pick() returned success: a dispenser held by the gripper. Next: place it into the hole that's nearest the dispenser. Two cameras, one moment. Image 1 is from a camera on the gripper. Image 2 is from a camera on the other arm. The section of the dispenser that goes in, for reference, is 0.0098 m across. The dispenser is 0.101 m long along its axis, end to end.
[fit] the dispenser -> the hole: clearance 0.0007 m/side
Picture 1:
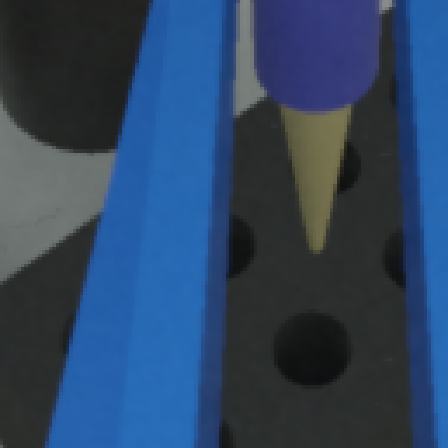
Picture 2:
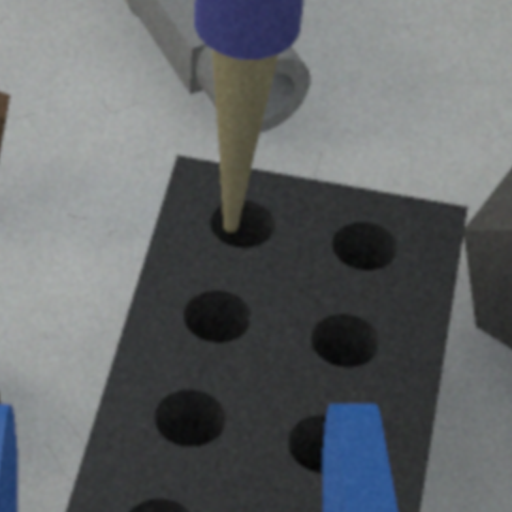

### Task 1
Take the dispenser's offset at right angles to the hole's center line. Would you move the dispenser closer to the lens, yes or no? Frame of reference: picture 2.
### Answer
No
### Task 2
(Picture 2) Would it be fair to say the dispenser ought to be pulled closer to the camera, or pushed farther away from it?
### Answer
pushed
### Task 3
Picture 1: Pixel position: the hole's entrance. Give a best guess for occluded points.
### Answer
(311, 348)
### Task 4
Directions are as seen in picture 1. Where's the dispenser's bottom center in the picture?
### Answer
(316, 245)
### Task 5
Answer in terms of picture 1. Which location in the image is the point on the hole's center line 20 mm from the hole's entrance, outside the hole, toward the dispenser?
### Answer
(311, 275)
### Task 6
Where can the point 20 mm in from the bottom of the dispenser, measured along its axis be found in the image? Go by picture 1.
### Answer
(316, 158)
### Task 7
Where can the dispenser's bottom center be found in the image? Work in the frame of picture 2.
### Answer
(230, 227)
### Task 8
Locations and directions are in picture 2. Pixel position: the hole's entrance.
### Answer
(217, 316)
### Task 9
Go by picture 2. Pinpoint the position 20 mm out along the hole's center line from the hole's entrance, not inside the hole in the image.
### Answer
(223, 233)
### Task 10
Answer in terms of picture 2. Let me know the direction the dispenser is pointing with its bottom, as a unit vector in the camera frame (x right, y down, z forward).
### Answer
[-0.03, 0.58, 0.81]
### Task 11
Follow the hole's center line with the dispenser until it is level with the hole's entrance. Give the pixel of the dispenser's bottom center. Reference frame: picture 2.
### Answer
(222, 326)
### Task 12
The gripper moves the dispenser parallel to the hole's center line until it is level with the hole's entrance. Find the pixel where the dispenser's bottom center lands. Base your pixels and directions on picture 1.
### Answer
(316, 334)
